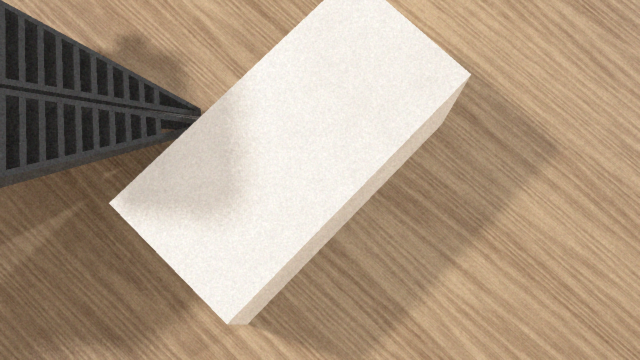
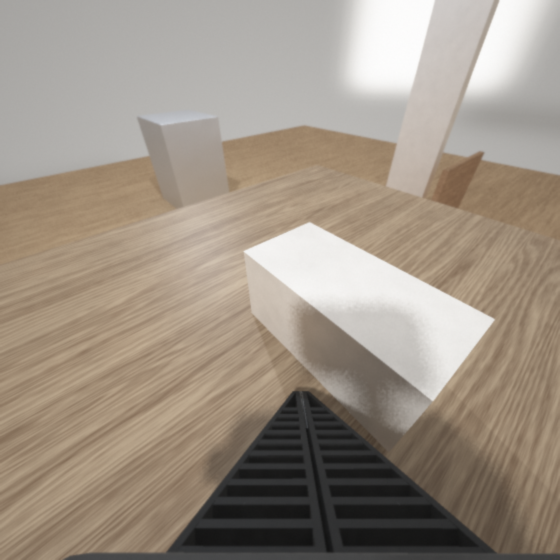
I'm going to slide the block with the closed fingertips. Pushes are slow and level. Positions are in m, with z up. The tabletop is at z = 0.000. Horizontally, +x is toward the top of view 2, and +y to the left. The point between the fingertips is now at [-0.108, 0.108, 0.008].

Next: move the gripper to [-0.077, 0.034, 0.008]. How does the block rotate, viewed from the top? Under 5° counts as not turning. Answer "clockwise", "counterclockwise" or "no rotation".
counterclockwise

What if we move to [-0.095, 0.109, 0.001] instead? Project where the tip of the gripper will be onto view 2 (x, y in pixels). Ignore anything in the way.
[296, 383]

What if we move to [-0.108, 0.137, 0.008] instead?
[251, 398]

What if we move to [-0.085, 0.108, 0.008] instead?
[298, 362]

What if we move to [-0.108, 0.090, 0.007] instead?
[330, 399]
